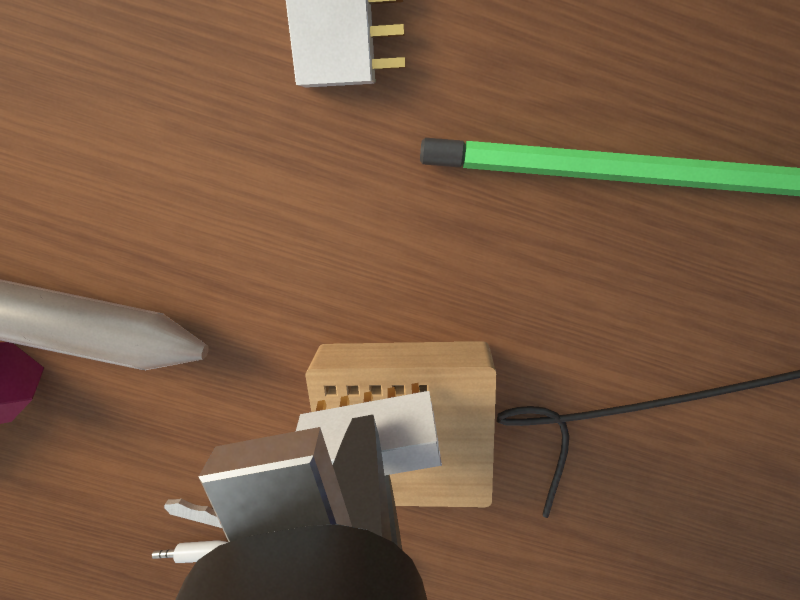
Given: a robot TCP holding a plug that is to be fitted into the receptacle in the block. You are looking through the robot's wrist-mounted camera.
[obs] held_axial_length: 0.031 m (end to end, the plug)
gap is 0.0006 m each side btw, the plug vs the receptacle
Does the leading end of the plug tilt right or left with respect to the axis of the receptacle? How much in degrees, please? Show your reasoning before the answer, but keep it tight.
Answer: Leading end at (368, 394)
10 mm back along its center line: (367, 414)
If it were straight, that would be at (364, 413)
The difference has a component of 3.5 px right
At about 3.19 px/mm, that's 3.5 / 3.19 = 1.1 mm
Its back end leans asin(1.1 / 10) = 6° that way, so its leading end points left
=> Left, 6°
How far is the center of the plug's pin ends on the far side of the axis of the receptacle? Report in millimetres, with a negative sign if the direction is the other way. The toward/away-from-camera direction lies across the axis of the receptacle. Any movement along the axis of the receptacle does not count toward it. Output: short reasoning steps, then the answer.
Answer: Leading end at (368, 394), receptacle at (375, 390)
Gap along the axis ≈ 5.5 mm
Pushed straight in, it lands at (370, 385)
Its miss has a component of 4.2 px towards the camera
Scale that way ≈ 2.41 px/mm
Offset = 4.2 / 2.41 = 1.7 mm
=> -1.7
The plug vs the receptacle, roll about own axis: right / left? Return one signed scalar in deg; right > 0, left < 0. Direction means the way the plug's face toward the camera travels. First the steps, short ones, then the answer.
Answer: Across its leading end, its midline runs from (318, 403) to (418, 385)
Matched to the receptacle, that would run from (317, 398) to (419, 391)
So it's rolled about 8° left
=> -8
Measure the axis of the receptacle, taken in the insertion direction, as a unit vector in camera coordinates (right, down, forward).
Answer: [0.07, -0.38, 0.92]
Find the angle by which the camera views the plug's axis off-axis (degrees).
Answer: 38°
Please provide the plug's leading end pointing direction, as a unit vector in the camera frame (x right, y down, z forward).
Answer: [-0.03, -0.42, 0.91]
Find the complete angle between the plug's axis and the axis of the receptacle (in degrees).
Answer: 6°
